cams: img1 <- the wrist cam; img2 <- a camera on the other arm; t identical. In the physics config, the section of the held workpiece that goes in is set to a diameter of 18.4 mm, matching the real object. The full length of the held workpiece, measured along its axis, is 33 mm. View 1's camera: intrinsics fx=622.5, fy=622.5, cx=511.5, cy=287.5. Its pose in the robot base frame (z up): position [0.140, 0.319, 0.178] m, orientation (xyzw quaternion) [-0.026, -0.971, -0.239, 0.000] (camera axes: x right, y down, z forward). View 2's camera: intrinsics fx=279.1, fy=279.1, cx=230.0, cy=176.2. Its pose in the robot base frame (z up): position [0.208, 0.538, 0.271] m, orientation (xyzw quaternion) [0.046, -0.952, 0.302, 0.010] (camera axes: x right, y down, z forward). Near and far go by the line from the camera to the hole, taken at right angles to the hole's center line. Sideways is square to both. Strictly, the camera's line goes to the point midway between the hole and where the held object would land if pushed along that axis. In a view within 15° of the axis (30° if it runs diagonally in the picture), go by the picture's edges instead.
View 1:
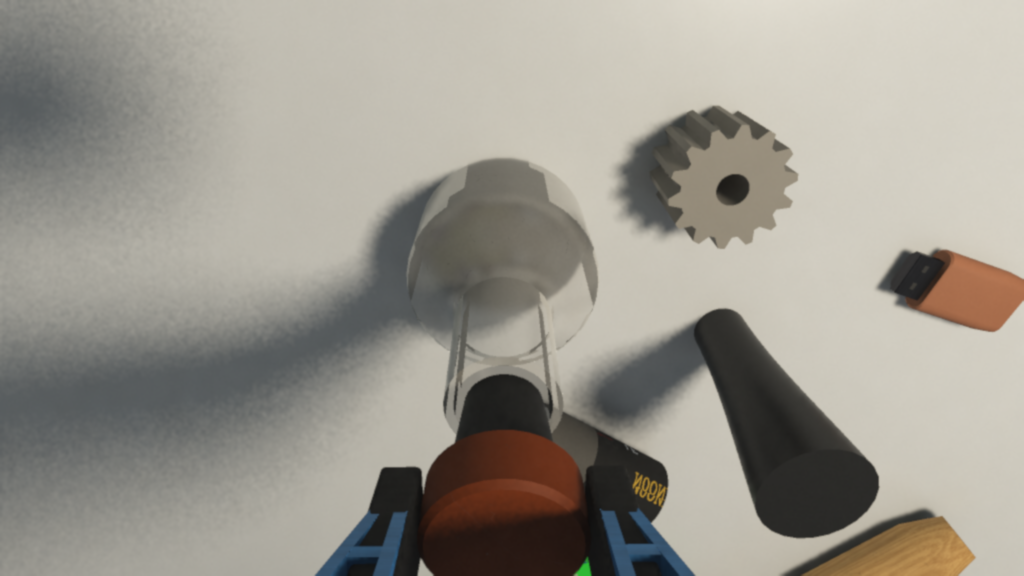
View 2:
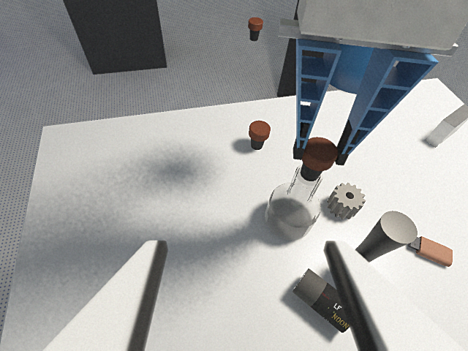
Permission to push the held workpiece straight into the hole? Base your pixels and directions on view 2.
Yes. It's lined up and straight, so guide it straight in.
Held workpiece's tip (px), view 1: (503, 406)
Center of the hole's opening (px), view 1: (503, 406)
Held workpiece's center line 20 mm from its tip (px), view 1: (504, 484)
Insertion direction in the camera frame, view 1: [-0.01, -0.46, 0.89]
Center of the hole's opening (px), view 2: (309, 174)
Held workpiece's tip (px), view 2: (309, 173)
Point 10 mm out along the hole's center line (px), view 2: (312, 167)
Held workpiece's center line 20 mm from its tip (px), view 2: (316, 159)
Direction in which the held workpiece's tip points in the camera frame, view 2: [-0.05, 0.57, 0.82]
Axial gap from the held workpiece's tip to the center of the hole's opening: 0 mm
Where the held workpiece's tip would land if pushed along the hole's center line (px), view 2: (309, 174)
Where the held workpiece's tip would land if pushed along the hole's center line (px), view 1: (503, 406)
